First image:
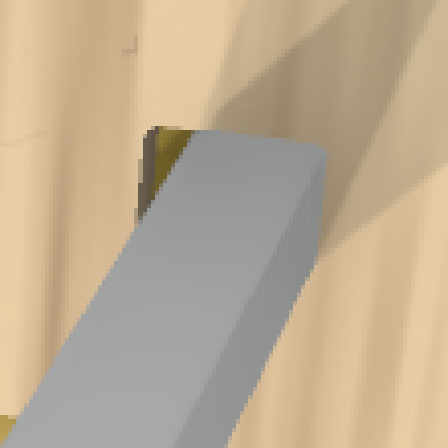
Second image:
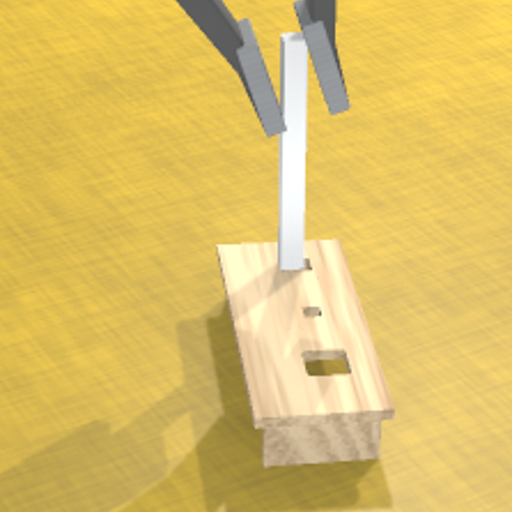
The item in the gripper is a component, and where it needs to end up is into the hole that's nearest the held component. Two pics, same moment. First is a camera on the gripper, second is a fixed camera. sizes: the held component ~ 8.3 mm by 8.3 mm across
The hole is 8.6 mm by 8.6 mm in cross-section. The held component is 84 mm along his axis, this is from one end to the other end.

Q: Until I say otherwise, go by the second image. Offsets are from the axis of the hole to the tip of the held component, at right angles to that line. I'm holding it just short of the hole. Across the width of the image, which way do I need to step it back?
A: To the right.

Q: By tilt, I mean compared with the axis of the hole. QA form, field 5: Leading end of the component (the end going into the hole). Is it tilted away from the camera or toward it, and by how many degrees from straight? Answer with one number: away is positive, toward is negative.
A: -5.7°

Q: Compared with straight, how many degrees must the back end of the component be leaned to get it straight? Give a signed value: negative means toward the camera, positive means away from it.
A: -5.7°

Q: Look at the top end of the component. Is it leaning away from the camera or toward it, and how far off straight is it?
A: Away from the camera, 5.7 degrees

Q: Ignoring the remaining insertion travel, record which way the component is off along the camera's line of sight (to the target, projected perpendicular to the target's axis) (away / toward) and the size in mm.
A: Toward, 1.3 mm

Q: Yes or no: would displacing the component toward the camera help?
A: No
